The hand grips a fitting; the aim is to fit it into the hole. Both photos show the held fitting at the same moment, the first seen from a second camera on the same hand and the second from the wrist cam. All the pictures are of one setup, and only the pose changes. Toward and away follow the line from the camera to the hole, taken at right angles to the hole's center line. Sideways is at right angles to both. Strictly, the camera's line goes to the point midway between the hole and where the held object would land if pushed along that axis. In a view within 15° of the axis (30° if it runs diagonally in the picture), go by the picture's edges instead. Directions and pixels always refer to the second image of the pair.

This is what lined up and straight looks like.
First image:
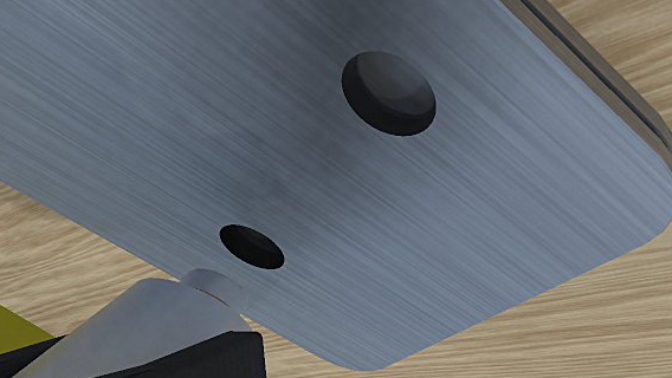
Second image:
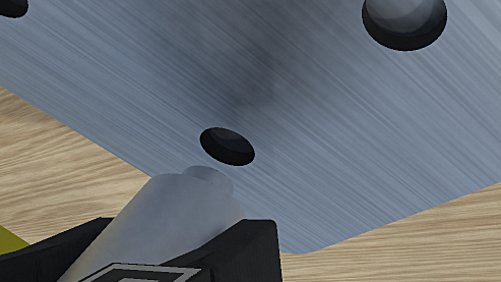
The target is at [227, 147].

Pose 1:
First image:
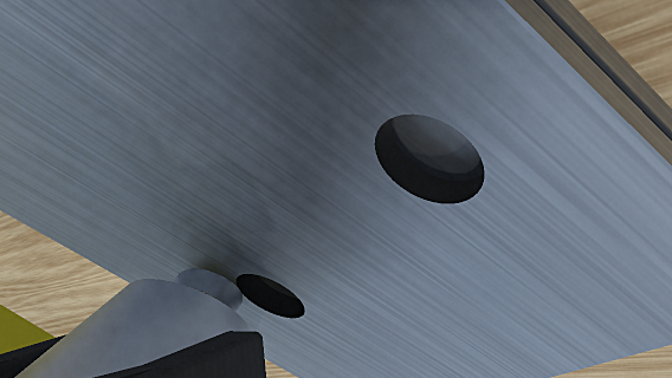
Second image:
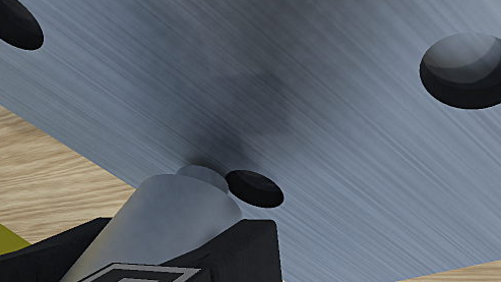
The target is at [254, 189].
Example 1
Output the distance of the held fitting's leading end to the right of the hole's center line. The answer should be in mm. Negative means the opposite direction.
-12.8

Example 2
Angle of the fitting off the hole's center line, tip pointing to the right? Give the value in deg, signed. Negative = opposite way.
-5
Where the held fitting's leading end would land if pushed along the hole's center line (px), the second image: [205, 177]
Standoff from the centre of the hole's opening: 1.2 mm

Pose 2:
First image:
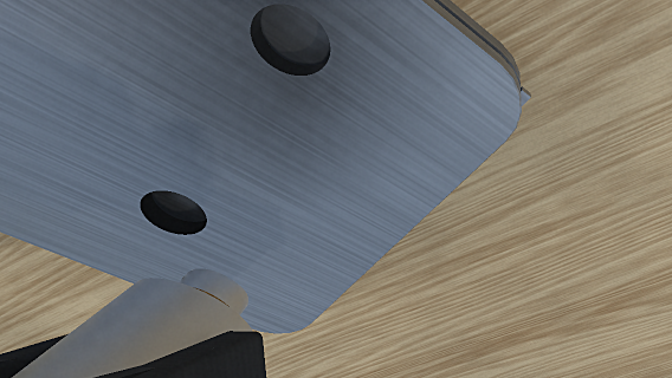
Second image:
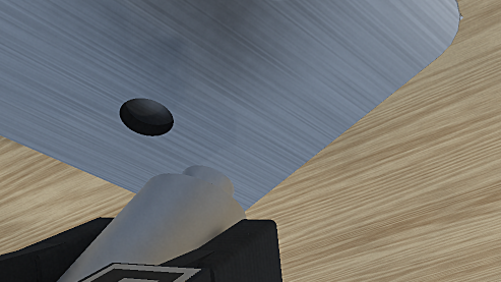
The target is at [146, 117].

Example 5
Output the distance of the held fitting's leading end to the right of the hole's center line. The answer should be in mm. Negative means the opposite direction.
+22.3

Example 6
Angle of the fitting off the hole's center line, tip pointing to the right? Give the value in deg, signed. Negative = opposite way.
+10
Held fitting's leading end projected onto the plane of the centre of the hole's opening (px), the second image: [228, 110]
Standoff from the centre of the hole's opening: 27.8 mm
